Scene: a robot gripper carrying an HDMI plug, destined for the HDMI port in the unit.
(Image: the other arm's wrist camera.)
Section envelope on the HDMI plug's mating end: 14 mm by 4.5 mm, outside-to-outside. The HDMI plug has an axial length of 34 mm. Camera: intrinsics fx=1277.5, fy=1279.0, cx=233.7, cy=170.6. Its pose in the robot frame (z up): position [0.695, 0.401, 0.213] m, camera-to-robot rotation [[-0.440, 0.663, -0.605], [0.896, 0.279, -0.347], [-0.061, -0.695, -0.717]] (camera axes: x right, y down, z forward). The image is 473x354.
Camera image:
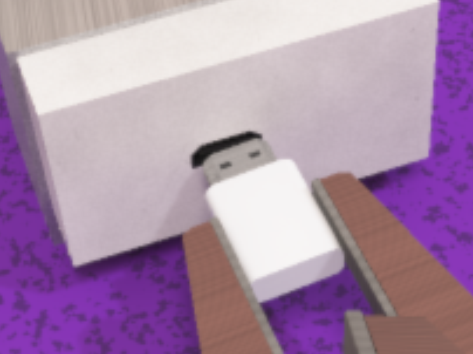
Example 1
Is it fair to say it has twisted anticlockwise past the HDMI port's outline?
Yes

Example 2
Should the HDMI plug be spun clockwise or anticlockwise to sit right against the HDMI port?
clockwise

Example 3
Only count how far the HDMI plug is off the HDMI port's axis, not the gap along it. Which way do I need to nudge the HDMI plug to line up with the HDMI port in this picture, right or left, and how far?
Left, 1 mm

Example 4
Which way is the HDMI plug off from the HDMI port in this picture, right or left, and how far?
Right, 1 mm

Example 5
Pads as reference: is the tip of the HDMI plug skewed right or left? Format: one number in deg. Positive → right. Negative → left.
0

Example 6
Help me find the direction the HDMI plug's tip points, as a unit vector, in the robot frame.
[-0.70, -0.72, 0.00]

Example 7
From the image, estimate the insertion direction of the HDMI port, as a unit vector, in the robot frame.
[-0.70, -0.72, 0.00]
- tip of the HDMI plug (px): (234, 153)
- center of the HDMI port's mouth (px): (226, 148)
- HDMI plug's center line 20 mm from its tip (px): (270, 222)
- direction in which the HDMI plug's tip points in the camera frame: [-0.34, -0.66, 0.67]
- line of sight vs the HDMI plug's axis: 47°
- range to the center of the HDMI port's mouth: 25.7 cm
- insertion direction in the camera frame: [-0.34, -0.66, 0.67]
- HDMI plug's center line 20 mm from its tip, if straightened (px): (270, 222)
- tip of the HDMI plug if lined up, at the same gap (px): (230, 155)
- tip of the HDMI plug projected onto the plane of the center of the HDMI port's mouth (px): (230, 146)
